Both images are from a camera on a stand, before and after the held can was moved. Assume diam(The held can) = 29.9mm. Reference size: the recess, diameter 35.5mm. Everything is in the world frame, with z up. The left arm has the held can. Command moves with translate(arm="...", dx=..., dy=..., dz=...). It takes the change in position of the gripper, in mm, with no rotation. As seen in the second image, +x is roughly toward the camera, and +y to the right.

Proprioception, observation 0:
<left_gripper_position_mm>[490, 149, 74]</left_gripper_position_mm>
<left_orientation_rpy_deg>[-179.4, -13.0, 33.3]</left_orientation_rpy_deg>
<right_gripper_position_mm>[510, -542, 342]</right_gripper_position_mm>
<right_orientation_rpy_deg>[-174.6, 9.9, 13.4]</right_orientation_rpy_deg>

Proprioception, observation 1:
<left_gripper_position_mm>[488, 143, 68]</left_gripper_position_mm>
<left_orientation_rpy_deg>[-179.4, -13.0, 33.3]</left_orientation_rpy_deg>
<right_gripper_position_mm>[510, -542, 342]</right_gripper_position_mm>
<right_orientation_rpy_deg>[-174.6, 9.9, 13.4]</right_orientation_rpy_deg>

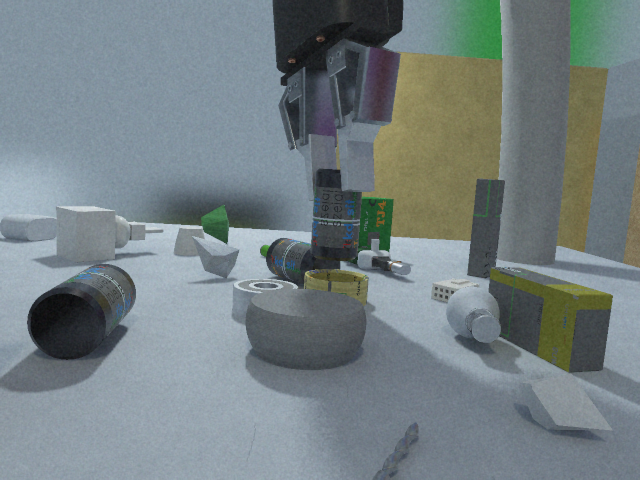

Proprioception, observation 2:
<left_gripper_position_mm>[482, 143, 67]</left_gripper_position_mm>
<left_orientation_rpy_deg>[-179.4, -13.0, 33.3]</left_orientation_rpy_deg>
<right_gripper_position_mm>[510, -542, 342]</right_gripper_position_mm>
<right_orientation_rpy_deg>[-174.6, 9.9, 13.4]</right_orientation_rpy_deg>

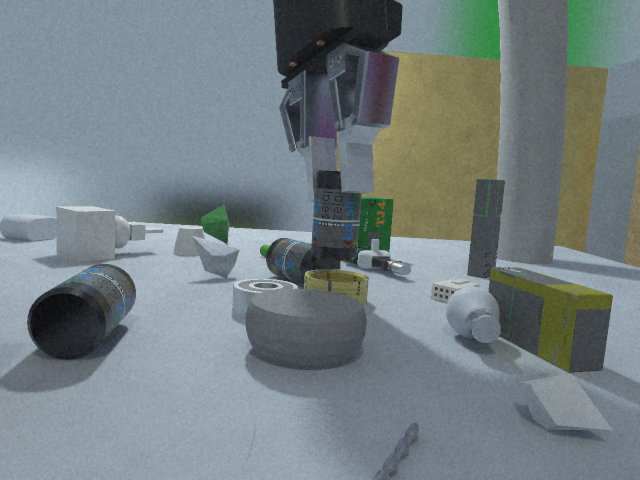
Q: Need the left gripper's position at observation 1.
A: [488, 143, 68]
